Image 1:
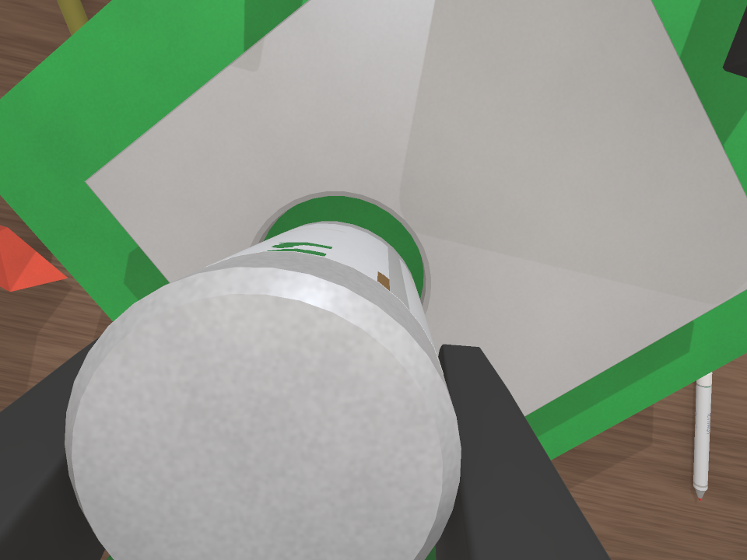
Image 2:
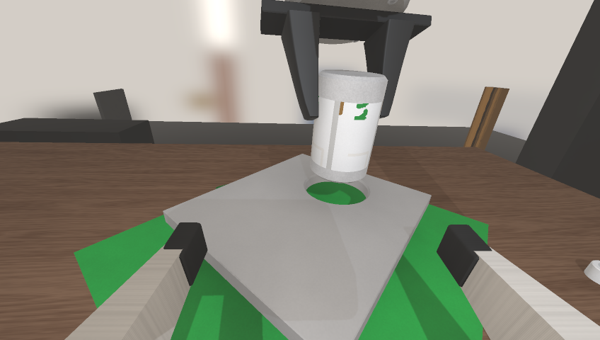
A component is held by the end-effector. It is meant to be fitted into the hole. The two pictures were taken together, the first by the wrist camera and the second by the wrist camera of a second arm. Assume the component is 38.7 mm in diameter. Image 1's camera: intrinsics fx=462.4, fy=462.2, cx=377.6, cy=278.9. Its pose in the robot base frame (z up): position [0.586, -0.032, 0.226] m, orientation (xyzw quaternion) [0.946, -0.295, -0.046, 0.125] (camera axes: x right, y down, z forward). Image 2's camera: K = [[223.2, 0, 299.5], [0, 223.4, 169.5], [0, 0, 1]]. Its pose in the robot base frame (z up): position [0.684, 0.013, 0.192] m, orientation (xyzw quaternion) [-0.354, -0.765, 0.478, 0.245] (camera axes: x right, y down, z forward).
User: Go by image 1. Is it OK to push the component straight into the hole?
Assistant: Not yet. Tilt the component's back end 4° to the far side, pivoting on its leading end. Then guide it straight in.

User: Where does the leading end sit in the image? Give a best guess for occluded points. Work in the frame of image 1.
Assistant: x=331, y=306

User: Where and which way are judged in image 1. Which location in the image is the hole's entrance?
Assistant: x=337, y=286

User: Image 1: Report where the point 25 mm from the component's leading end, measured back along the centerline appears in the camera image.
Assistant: x=315, y=343

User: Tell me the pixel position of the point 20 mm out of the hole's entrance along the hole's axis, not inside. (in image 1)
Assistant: x=327, y=312

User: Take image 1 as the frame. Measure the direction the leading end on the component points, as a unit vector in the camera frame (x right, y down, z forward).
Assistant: [0.01, -0.19, 0.98]

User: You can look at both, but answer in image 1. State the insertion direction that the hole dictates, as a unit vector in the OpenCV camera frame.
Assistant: [0.01, -0.26, 0.96]

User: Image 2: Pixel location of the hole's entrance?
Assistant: x=336, y=186

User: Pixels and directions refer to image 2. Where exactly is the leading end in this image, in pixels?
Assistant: x=337, y=169

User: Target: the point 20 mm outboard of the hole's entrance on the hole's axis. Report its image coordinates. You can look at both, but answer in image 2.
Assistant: x=339, y=160

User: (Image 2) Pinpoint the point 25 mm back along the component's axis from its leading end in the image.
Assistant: x=342, y=135

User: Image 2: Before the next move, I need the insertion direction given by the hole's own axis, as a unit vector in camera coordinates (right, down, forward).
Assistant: [-0.04, 0.91, 0.42]

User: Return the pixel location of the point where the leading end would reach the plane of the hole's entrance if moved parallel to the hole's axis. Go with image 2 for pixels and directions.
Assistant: x=335, y=185

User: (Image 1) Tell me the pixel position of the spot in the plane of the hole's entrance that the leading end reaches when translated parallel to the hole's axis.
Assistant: x=337, y=291
